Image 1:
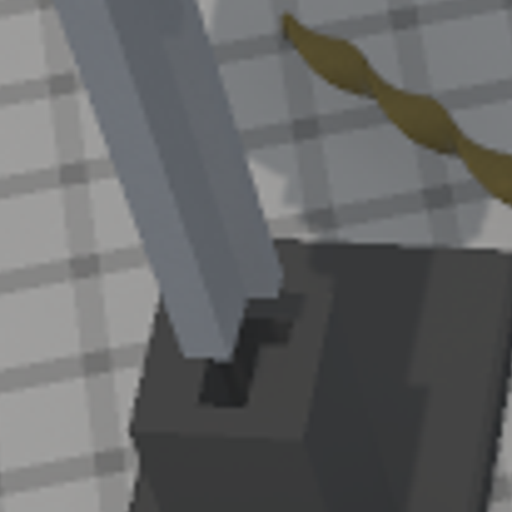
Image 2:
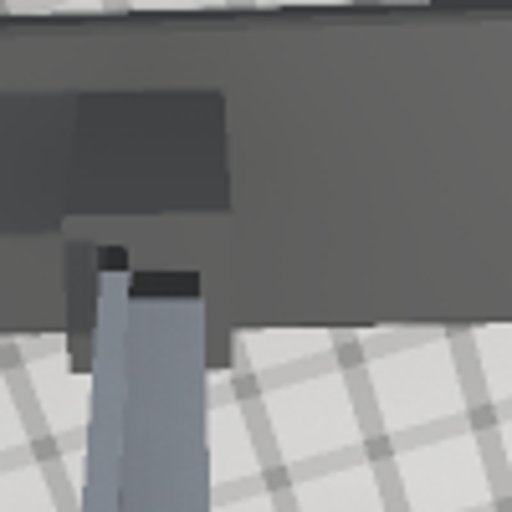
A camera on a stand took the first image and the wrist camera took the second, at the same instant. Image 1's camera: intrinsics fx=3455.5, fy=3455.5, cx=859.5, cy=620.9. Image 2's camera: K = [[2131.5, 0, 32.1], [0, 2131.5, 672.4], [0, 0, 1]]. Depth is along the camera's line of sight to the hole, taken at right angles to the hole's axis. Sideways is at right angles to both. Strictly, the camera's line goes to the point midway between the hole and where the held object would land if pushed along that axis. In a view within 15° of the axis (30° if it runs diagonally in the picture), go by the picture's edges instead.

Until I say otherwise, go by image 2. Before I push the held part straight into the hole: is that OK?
Not yet. Roll the held part 2° anticlockwise, as seen from its rear end. Shift the held part 0.6 mm further from the camera. Then slide it straight in.
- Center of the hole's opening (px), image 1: (231, 361)
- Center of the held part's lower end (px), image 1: (219, 314)
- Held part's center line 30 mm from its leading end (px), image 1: (139, 84)
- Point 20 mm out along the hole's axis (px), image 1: (181, 219)
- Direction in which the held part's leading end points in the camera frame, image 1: [0.04, 0.50, 0.86]
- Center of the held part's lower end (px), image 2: (151, 320)
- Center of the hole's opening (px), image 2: (148, 294)
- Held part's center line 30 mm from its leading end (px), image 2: (148, 471)
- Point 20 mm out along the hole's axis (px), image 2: (146, 384)
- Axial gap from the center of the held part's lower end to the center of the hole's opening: 7.5 mm
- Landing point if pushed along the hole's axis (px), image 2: (152, 288)
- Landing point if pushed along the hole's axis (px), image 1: (237, 365)
